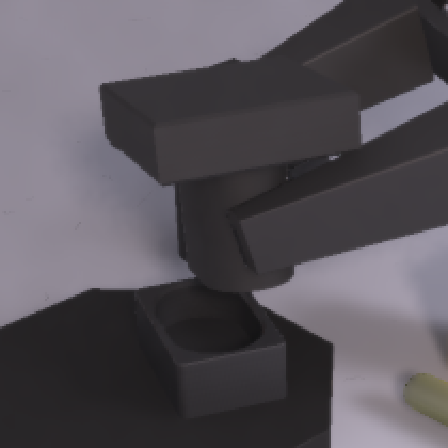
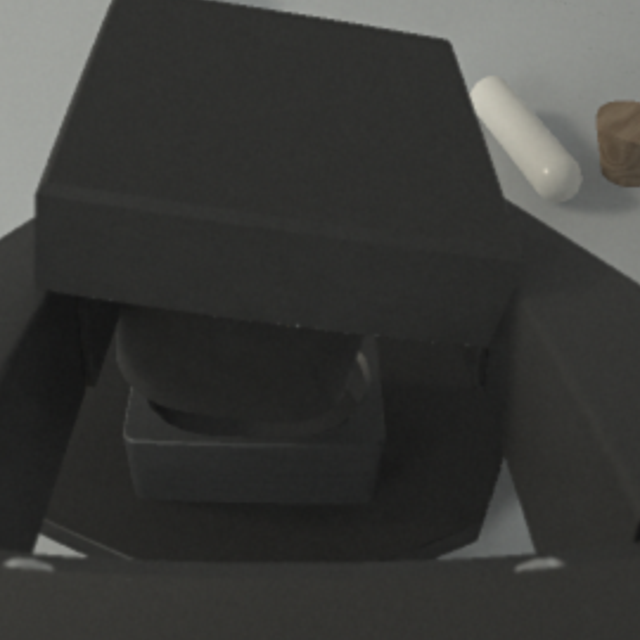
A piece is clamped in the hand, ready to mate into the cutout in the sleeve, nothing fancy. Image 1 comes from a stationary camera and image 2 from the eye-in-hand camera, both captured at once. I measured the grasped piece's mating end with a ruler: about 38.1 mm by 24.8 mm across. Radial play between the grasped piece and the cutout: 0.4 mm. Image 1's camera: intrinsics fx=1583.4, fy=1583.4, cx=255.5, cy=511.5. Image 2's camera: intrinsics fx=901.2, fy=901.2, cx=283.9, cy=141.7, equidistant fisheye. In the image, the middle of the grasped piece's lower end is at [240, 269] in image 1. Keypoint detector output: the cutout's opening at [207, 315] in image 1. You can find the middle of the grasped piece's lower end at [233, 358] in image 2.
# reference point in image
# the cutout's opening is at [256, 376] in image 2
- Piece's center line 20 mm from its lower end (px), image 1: [233, 197]
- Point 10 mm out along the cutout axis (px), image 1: [206, 283]
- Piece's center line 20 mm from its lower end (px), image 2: [252, 266]
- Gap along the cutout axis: 14 mm
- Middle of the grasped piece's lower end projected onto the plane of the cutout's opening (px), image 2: [236, 414]
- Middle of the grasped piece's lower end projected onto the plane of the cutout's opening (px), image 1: [241, 314]

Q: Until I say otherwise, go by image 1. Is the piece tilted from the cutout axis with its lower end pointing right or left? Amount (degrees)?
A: 3° right

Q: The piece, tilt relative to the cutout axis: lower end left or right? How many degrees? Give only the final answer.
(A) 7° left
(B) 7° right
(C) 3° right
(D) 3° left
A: C

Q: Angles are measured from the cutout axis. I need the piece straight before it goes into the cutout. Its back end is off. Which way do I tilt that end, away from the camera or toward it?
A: Toward the camera.

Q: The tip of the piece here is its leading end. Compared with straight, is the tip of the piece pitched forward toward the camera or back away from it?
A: The tip is pitched forward toward the camera.
